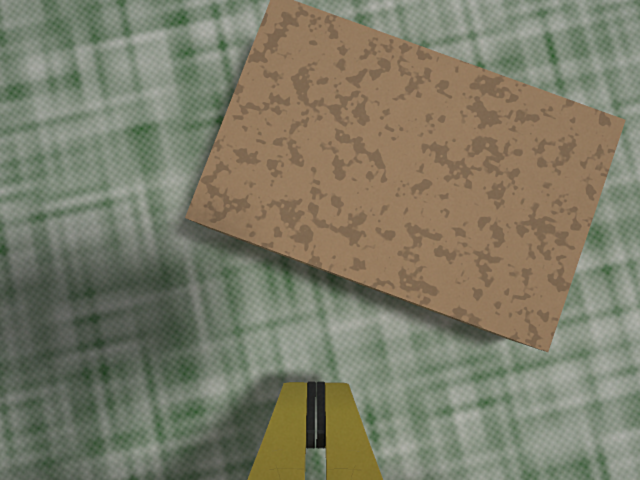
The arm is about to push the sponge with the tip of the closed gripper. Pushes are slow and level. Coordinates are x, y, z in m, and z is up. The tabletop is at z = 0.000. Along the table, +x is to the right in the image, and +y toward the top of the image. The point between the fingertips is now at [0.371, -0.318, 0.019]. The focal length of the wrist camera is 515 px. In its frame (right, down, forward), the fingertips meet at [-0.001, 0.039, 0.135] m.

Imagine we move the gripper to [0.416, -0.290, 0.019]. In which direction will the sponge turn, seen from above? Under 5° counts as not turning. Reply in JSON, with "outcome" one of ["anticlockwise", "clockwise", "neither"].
{"outcome": "anticlockwise"}

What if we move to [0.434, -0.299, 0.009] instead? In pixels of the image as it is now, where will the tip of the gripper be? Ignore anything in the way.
[537, 314]
